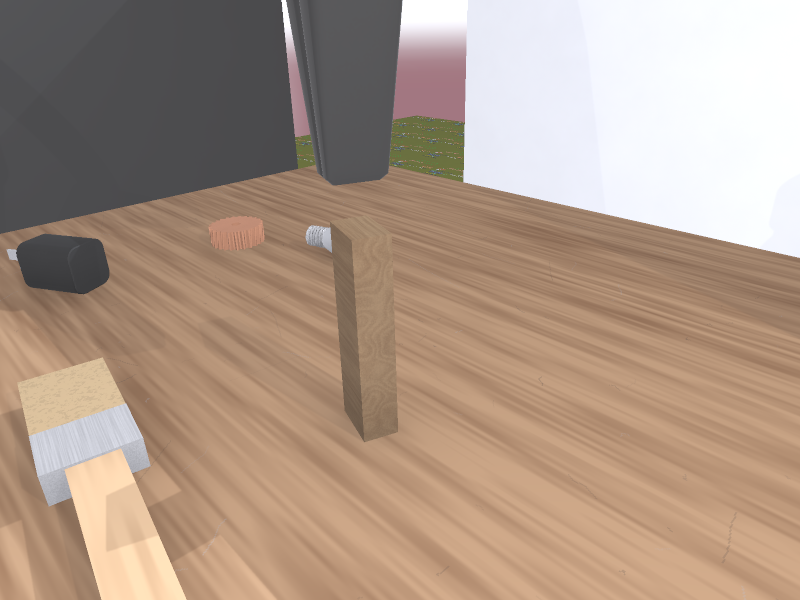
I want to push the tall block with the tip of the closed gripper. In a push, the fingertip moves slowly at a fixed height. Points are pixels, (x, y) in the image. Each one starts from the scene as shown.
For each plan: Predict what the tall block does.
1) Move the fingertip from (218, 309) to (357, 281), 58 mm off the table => It starts to tip over.
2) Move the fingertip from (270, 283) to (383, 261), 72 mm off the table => It starts to tip over.
